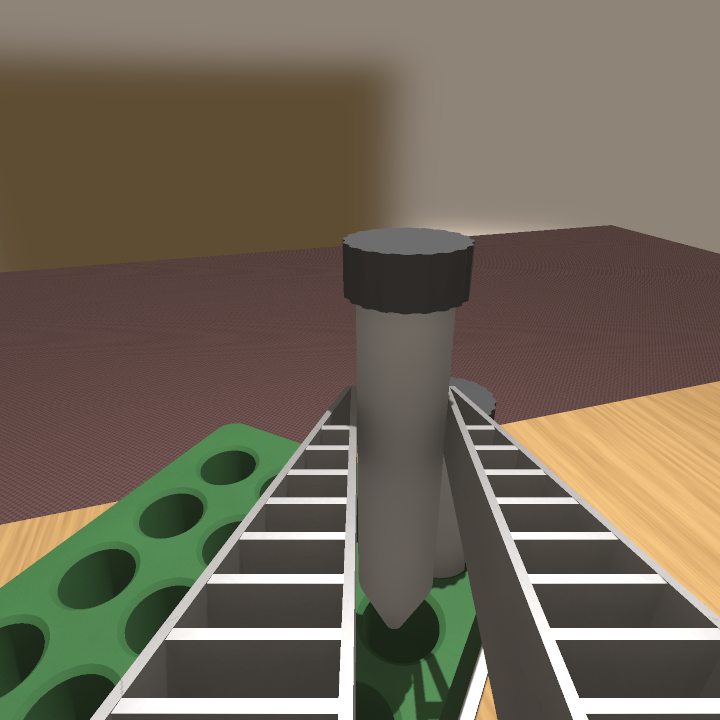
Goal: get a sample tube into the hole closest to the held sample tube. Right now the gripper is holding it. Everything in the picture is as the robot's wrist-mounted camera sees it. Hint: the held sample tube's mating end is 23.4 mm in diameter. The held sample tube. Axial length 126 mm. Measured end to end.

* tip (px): (393, 621)
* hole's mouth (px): (400, 620)
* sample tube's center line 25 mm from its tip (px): (395, 566)
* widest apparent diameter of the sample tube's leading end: 18 px
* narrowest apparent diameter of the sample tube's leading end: 16 px
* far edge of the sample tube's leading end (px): (394, 613)
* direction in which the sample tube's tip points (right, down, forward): [0.01, 0.90, 0.43]
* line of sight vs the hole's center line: 35.2 degrees
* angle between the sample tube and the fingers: 91.8 degrees
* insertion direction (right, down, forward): [0.00, 0.89, 0.45]
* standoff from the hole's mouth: 4.7 mm
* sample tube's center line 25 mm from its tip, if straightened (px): (396, 568)
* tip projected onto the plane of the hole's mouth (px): (393, 630)

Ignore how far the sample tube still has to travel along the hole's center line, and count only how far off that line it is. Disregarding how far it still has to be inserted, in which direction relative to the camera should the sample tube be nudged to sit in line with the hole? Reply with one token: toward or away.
away

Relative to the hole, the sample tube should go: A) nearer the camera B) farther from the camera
B

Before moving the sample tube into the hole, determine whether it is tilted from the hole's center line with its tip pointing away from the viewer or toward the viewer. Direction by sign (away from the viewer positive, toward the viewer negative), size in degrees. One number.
-1.5

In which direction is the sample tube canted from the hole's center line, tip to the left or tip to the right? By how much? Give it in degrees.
right, 0.5 degrees

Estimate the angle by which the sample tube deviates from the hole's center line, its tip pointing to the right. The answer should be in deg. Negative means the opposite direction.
+0.5

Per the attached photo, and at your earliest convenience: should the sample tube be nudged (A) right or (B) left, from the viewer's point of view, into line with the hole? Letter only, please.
A

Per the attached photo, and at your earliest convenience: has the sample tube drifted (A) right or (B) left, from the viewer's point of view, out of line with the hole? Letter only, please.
B
